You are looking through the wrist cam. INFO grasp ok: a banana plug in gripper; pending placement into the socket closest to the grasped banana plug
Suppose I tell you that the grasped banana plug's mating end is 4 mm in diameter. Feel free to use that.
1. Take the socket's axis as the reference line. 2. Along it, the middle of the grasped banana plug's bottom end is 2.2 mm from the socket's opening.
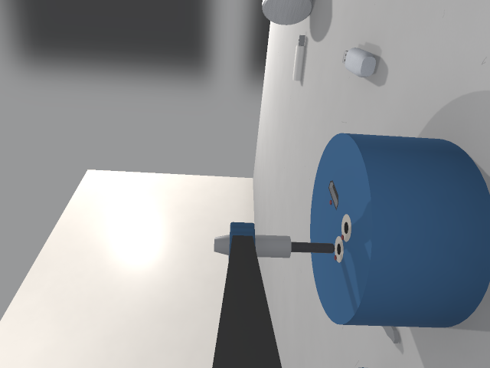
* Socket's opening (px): (338, 249)
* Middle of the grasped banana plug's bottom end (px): (333, 248)
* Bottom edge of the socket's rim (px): (339, 255)
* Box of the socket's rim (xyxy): [337, 243, 340, 255]
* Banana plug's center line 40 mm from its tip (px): (234, 245)
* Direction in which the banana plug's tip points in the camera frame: [1.00, 0.04, 0.05]
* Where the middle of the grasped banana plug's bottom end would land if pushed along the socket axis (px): (338, 248)

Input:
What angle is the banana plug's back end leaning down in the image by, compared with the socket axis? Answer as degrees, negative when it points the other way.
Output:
0.5

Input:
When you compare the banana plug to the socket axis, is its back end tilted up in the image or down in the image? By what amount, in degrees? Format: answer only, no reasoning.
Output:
Down, 0.5 degrees
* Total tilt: 0.5 degrees
